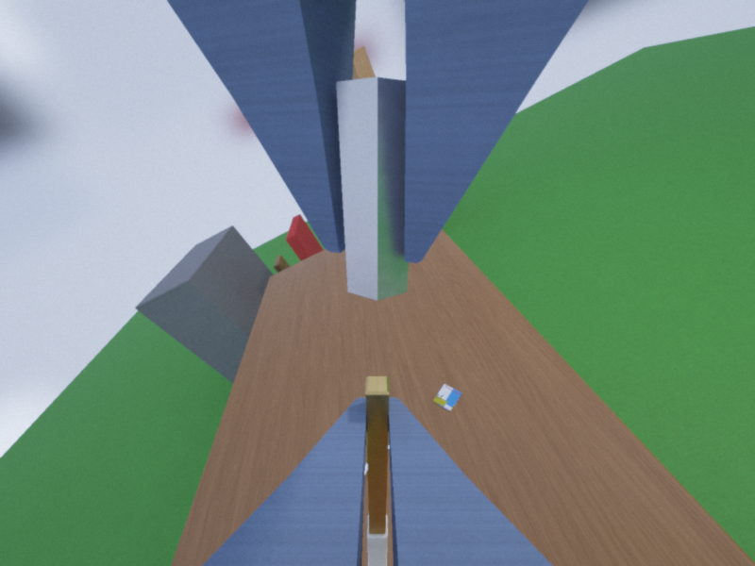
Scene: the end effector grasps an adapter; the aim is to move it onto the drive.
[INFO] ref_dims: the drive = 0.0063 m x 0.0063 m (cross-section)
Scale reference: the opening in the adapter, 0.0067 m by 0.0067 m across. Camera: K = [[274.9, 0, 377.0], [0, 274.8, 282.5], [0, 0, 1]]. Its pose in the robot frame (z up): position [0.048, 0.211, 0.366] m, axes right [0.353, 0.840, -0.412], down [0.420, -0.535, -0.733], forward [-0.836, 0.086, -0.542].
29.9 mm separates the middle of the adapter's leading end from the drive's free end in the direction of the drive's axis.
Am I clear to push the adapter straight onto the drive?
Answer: Yes. It's lined up and straight, so slide it straight on.

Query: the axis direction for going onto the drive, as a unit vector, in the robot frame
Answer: [0.00, -0.44, -0.90]

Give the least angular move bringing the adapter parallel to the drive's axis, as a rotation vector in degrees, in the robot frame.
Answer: [0, 0, 0]
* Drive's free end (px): (377, 383)
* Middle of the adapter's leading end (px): (377, 285)
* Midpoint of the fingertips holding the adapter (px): (374, 253)
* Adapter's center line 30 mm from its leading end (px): (377, 129)
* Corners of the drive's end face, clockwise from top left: (368, 376), (386, 376), (387, 391), (367, 391)
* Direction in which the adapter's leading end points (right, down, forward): [0.00, 0.89, 0.45]
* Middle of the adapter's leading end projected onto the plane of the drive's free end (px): (377, 384)
